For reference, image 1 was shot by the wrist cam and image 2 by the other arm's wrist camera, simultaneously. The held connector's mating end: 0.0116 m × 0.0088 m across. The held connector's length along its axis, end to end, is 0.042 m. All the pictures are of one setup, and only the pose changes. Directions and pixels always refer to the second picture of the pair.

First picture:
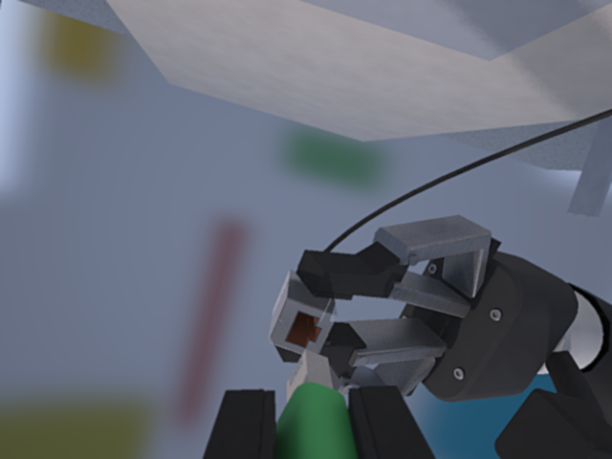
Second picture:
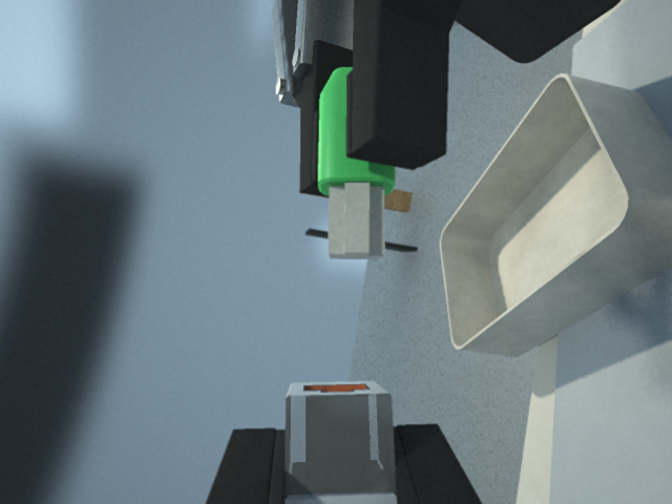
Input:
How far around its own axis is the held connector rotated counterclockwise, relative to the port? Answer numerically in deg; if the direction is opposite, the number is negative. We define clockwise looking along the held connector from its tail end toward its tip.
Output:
-4
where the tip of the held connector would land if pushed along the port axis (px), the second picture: (359, 386)

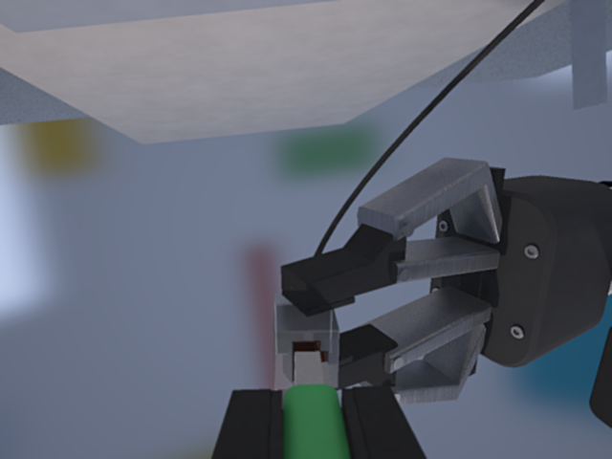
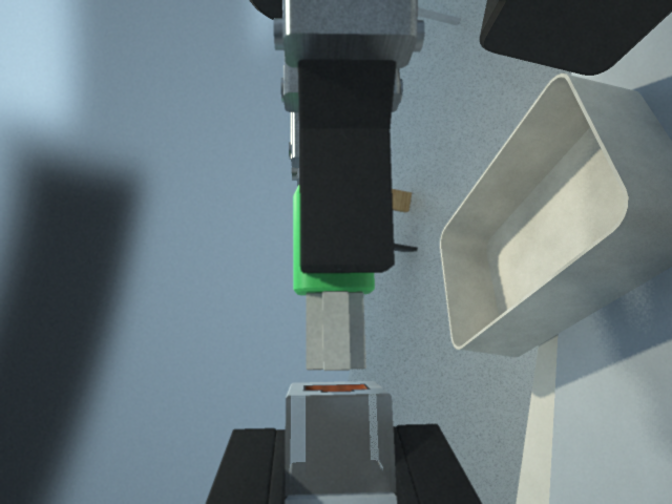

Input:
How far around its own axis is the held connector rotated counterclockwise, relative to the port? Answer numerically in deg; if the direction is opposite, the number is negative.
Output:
0
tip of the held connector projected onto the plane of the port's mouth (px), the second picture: (335, 387)

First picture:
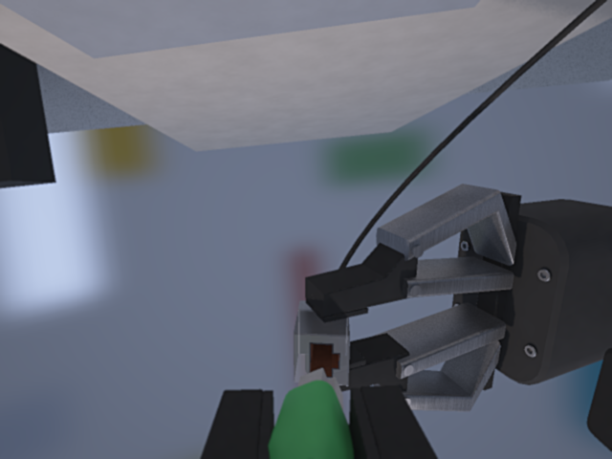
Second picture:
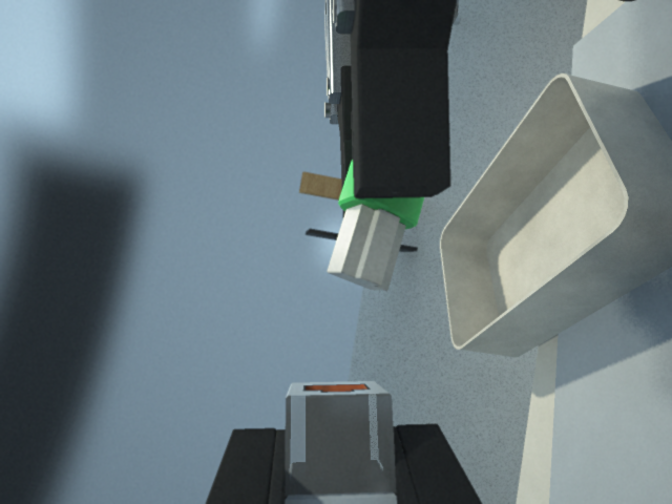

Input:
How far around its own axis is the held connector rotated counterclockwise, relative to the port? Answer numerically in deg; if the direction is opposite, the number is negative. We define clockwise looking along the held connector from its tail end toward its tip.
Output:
24
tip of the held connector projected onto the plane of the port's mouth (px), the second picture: (360, 387)

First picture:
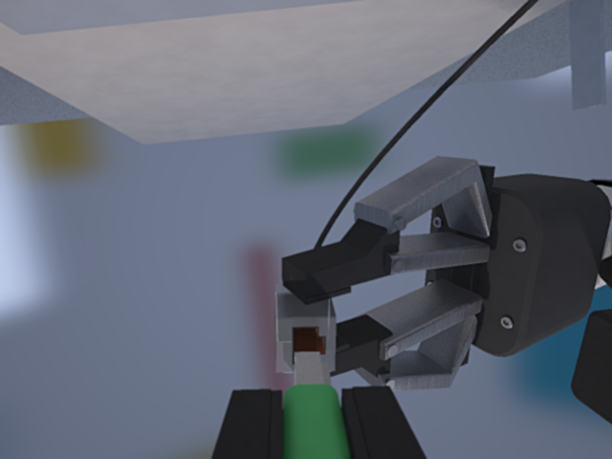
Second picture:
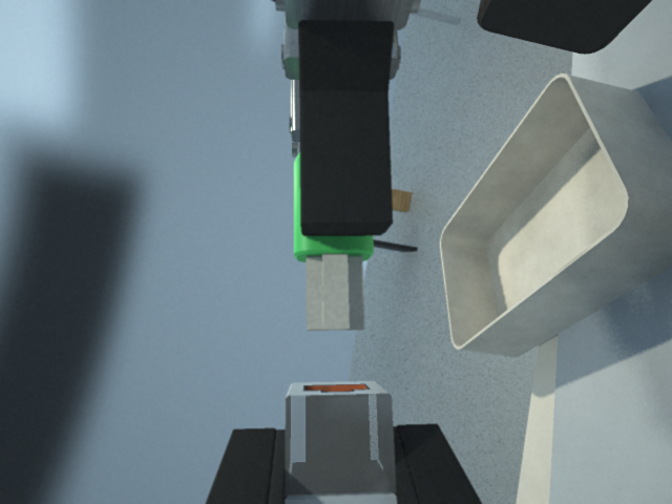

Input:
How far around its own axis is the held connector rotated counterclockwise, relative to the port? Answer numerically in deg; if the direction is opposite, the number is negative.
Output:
0
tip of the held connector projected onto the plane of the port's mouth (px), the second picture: (336, 387)
